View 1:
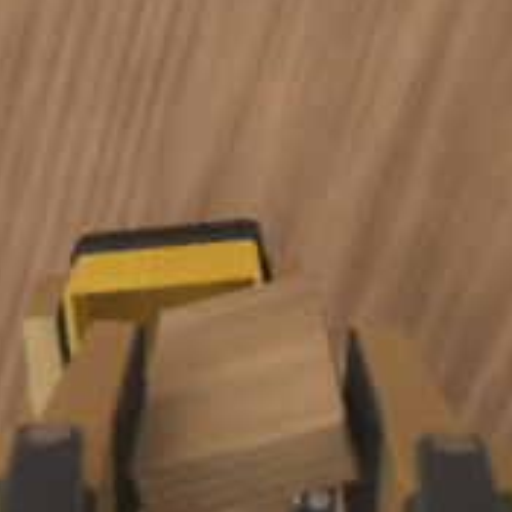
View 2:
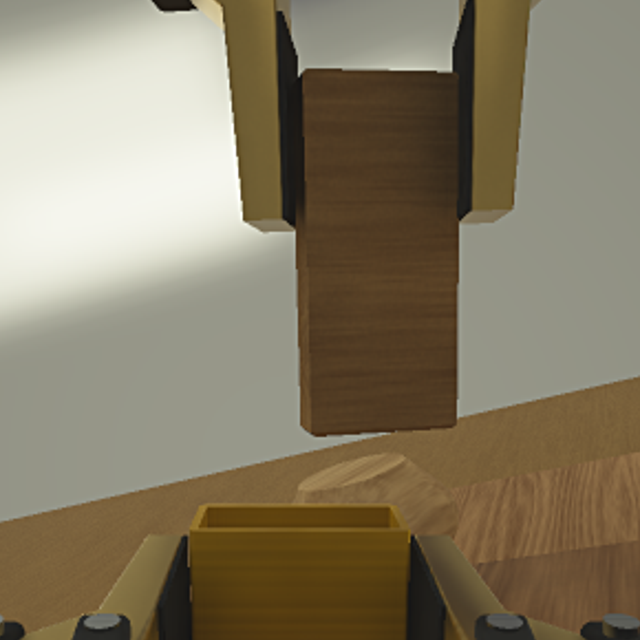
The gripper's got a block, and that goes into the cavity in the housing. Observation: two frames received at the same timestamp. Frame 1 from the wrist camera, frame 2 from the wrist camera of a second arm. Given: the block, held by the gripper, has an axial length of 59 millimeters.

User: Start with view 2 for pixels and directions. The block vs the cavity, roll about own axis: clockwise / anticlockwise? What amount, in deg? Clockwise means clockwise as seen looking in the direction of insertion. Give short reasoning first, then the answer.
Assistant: Across its tip, its midline runs from (310, 434) to (443, 425)
Matched to the cavity, that would run from (308, 431) to (447, 427)
So it's rolled about 11° anticlockwise
=> anticlockwise, 11°

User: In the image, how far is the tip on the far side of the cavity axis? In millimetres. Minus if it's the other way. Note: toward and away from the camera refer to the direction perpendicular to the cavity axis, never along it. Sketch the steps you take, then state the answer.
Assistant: View 2: tip at (378, 429), cavity at (298, 517)
View 1: tip at (243, 313), cavity at (166, 327)
Let g be the gap along the axis, d the offset away from view 2's camera, and s the offset to the right in view 2
s ≈ 13.8 mm
In view 2 it looks 15.7 mm out along the axis: 0.97 g + 0.24 d - 0.01 s = 15.7
In view 1 it looks -3.7 mm out along the axis: 0.32 g - 0.94 d - 0.13 s = -3.7
Solving: g = 14.6 mm, d = 7.0 mm
=> +7.0

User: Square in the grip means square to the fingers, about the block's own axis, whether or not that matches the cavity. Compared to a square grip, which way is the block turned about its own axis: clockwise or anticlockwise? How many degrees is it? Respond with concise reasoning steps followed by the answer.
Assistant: Across its tip, its midline runs from (310, 434) to (443, 425)
Square in the fingers, that would run from (308, 430) to (448, 428)
So it's rolled about 18° anticlockwise
=> anticlockwise, 18°

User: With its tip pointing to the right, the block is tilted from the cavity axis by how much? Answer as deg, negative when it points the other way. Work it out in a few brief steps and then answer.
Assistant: Tip at (378, 429)
50 mm back along its center line: (375, 134)
If it were straight, that would be at (384, 135)
The difference has a component of 9.0 px to the left
At about 5.98 px/mm, that's 9.0 / 5.98 = 1.5 mm
Its rear end leans asin(1.5 / 50) = 2° that way, so its tip points to the right
=> +2

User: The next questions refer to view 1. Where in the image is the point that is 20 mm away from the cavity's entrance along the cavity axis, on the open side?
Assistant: (162, 366)

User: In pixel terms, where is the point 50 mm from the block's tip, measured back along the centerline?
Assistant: (244, 443)

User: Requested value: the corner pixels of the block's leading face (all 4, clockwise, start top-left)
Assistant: (167, 313), (308, 274), (319, 312), (179, 351)

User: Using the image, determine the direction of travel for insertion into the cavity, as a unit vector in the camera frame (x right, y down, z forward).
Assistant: [0.00, -0.25, 0.97]

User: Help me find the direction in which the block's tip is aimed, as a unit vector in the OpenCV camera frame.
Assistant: [0.03, -0.27, 0.96]

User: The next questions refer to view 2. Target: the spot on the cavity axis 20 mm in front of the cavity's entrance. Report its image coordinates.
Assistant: (299, 403)

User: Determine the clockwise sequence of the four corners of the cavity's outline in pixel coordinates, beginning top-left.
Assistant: (207, 506), (389, 506), (401, 528), (197, 528)

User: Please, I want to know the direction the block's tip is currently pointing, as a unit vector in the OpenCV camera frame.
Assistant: [0.03, 0.98, 0.19]

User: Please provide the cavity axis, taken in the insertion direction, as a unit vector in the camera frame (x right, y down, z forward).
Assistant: [0.00, 0.98, 0.18]

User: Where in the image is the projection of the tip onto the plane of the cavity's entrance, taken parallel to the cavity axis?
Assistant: (376, 508)

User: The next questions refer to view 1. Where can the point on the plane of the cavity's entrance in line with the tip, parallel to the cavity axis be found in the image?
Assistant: (240, 288)
